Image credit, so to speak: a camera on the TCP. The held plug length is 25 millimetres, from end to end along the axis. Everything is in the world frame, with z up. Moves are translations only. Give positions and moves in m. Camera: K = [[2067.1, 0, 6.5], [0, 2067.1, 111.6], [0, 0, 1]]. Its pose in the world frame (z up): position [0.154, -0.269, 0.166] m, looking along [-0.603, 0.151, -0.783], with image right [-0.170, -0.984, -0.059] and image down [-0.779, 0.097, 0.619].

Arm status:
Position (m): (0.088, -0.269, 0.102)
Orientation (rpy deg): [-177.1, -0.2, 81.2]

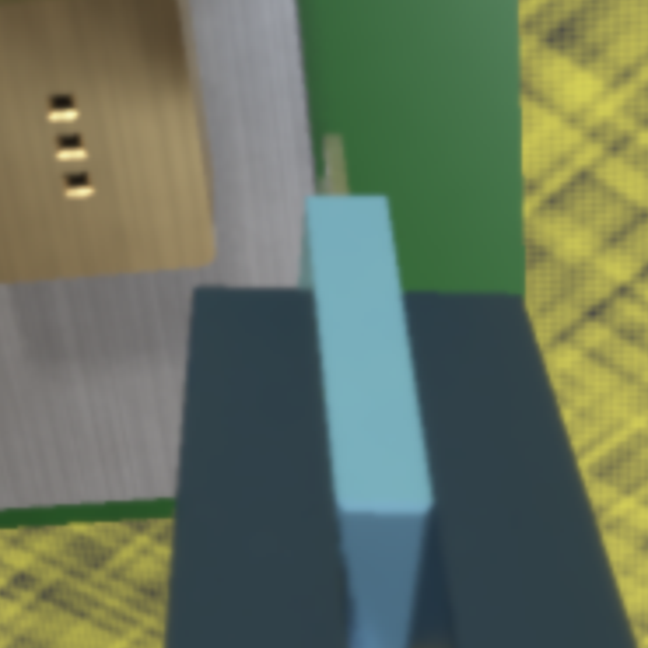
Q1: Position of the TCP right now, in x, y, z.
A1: (0.088, -0.269, 0.102)
